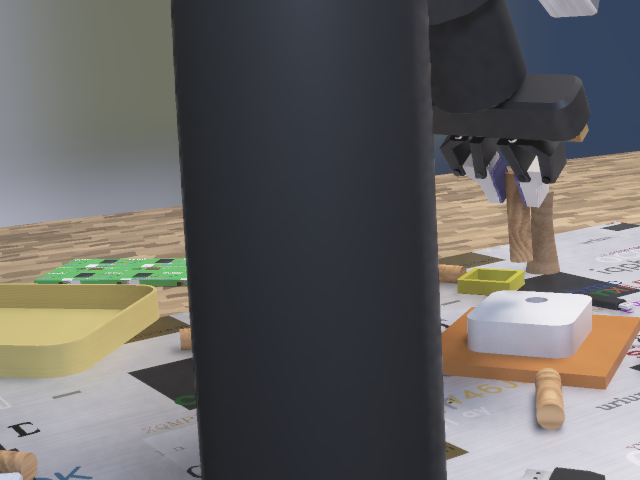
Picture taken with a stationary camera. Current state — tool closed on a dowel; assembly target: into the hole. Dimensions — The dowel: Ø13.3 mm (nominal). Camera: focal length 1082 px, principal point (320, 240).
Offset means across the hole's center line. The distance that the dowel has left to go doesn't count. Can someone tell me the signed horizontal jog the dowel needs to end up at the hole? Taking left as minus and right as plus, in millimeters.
+8 mm
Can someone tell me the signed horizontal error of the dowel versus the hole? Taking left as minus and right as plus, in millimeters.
-8 mm
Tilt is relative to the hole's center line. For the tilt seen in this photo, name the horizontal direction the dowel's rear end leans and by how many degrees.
Left, 2°
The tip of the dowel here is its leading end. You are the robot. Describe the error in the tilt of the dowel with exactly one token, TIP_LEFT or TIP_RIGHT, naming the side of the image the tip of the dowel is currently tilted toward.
TIP_RIGHT
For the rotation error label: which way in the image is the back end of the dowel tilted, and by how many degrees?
Left, 2°
